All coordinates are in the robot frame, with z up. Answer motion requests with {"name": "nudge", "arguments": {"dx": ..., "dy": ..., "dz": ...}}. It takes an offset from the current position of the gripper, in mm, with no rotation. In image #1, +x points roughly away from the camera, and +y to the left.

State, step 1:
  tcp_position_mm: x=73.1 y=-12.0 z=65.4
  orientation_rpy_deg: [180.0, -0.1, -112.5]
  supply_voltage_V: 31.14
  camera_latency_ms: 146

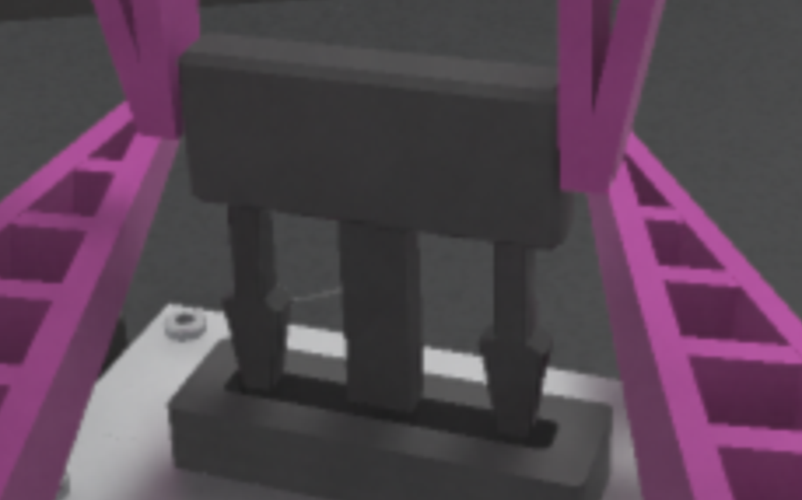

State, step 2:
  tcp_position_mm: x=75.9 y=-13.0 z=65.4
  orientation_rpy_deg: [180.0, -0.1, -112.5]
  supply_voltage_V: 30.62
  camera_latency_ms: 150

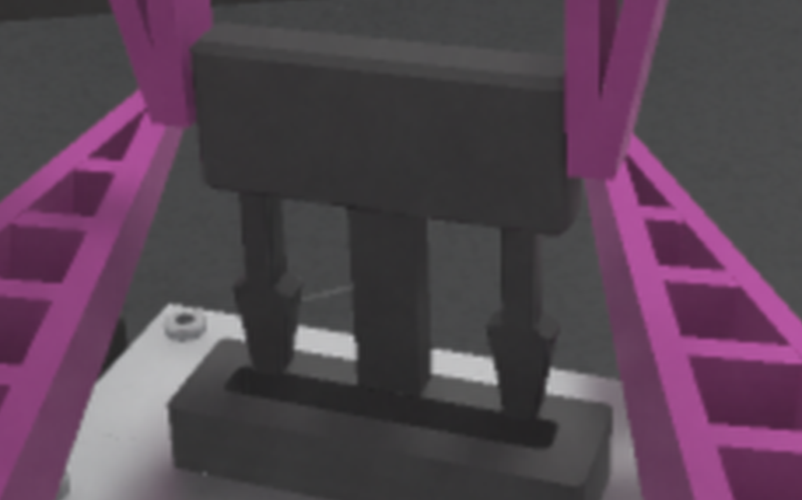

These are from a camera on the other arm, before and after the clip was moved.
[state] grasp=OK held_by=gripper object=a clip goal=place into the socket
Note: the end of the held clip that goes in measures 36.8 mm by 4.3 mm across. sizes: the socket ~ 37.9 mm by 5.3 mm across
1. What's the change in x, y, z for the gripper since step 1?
x=2.8 y=-1.0 z=0.0

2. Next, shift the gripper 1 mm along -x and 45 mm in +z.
{"name": "nudge", "arguments": {"dx": -1.0, "dy": 0.0, "dz": 45.0}}

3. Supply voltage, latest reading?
30.62 V
